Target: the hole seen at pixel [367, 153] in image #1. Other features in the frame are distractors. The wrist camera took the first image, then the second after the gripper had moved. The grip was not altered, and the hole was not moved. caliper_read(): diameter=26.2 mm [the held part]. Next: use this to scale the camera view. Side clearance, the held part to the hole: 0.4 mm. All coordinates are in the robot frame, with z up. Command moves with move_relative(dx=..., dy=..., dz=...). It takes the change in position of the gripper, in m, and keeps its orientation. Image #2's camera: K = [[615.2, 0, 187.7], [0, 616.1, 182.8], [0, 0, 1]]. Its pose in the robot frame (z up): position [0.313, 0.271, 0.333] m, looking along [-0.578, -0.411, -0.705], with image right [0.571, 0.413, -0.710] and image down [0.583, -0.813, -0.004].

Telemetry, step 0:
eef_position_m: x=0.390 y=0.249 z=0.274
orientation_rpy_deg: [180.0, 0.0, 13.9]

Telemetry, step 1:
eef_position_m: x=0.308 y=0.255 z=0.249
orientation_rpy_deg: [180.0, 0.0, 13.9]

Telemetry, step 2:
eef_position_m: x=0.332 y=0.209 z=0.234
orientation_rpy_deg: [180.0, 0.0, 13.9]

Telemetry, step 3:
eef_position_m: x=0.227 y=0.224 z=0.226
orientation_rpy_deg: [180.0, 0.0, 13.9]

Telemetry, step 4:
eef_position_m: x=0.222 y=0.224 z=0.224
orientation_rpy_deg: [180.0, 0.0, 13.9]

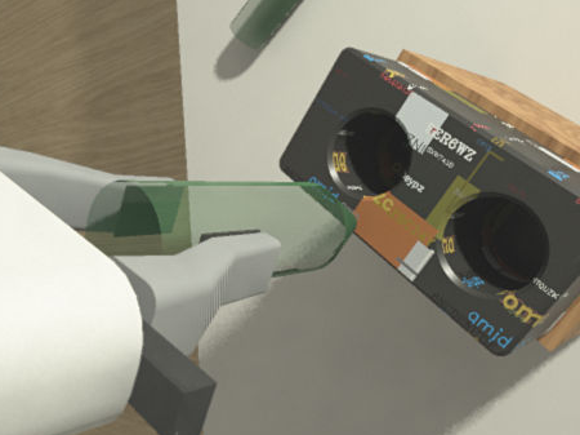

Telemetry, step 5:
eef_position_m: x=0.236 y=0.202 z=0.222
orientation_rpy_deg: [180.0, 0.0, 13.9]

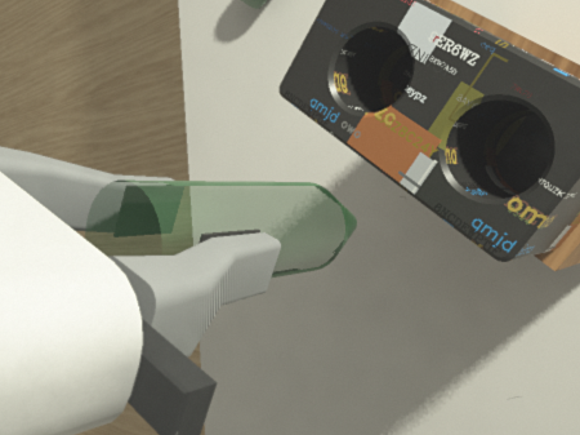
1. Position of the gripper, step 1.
x=0.308 y=0.255 z=0.249
